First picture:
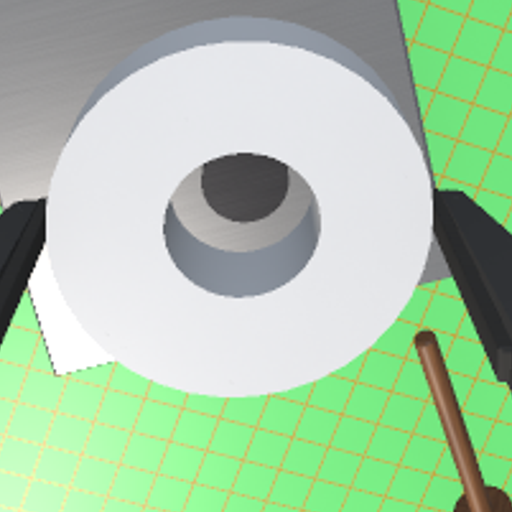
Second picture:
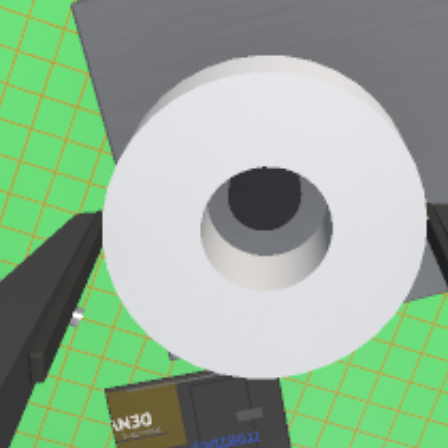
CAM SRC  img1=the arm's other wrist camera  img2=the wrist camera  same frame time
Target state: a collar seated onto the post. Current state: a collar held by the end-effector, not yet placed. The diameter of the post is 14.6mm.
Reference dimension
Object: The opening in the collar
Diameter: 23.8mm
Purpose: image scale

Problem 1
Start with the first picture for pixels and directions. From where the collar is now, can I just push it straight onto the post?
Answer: Yes. It's lined up and straight, so push it straight on.
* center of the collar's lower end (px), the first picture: (242, 186)
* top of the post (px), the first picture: (245, 182)
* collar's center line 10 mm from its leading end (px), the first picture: (242, 217)
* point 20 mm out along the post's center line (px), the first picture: (247, 248)
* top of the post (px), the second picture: (264, 196)
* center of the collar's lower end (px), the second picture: (267, 199)
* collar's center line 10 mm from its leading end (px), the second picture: (267, 222)
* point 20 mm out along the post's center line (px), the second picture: (263, 245)
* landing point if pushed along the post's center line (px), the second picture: (267, 196)
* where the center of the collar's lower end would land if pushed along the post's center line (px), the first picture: (242, 182)
